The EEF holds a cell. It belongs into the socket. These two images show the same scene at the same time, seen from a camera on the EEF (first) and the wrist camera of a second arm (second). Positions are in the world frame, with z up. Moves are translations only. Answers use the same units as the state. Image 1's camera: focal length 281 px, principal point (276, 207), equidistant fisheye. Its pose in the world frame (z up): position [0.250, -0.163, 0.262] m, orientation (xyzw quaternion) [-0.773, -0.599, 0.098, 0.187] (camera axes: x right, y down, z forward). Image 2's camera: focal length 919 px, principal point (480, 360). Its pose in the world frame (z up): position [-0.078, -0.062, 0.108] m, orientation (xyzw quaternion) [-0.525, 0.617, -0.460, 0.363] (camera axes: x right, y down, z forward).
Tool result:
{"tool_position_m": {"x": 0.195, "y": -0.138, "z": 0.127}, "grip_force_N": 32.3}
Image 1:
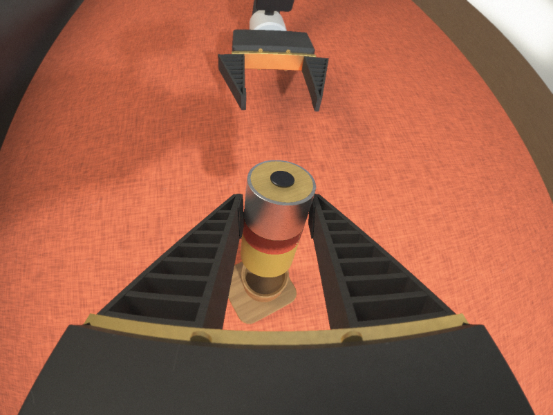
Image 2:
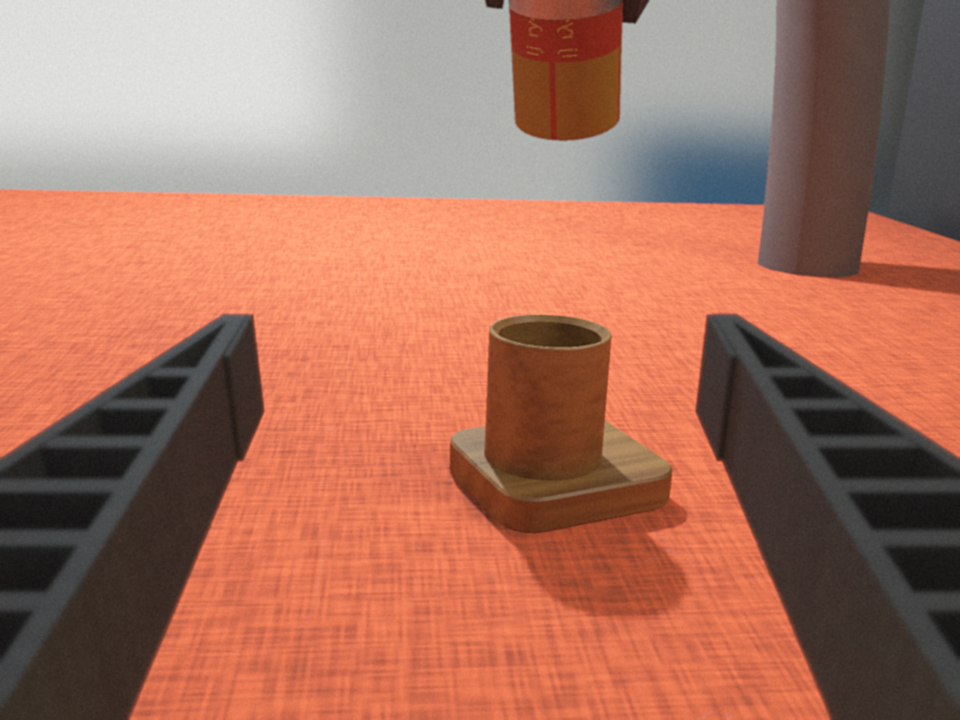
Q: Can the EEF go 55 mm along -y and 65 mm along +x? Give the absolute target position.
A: {"x": 0.260, "y": -0.193, "z": 0.127}
